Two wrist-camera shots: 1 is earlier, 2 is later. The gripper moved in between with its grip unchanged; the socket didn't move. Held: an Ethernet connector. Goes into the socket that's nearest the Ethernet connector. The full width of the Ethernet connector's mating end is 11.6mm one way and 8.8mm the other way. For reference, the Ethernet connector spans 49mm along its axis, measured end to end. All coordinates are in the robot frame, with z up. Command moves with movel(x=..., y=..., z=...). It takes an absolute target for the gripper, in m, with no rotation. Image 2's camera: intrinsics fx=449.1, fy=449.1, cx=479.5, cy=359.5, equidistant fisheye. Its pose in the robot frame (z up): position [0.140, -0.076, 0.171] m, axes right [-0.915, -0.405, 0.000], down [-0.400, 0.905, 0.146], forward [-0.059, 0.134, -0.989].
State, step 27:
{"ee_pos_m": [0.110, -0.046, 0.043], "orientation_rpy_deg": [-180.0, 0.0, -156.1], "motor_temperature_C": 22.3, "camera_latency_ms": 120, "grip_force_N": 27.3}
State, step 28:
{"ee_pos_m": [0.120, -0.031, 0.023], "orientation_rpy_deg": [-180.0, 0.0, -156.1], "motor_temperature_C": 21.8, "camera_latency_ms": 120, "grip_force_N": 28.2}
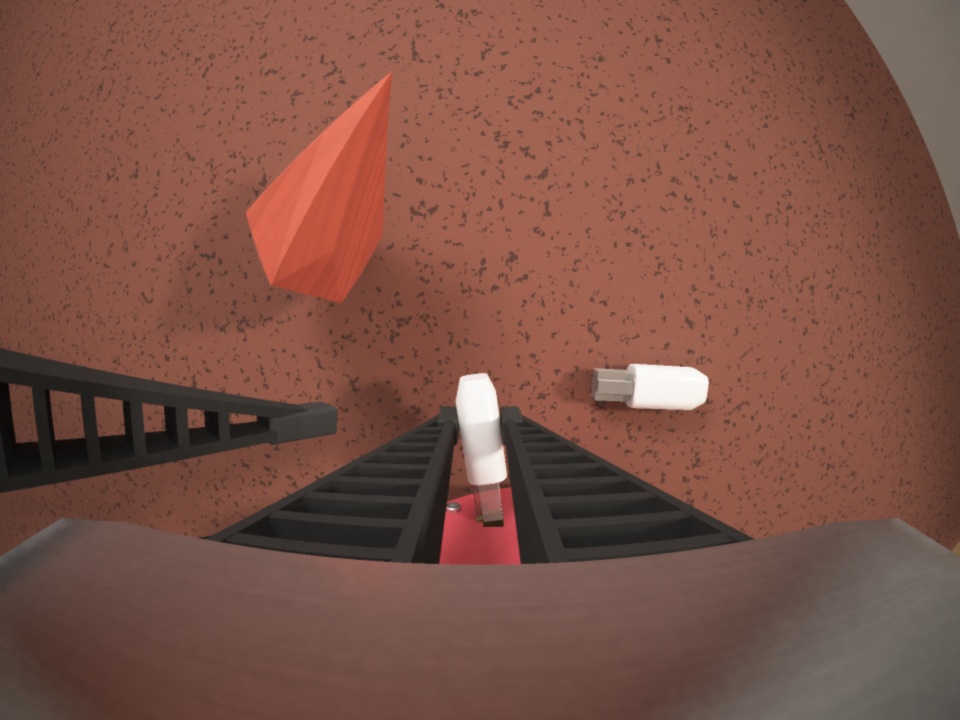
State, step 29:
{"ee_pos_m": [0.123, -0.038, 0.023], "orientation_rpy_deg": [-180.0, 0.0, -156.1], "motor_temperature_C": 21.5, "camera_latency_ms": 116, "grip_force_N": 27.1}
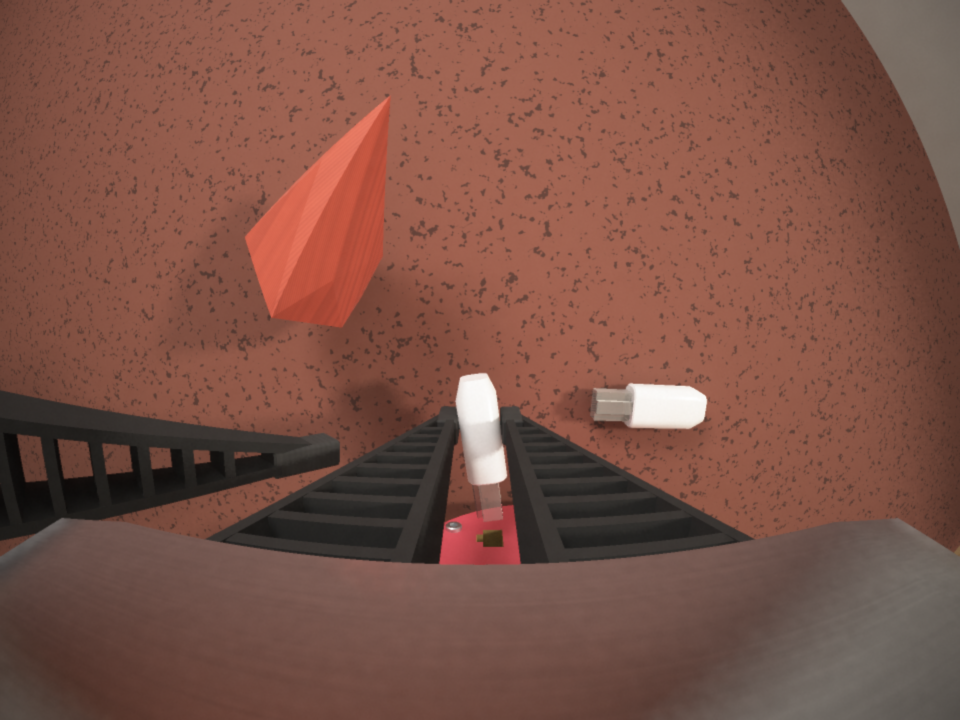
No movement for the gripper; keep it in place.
movel(x=0.123, y=-0.038, z=0.023)
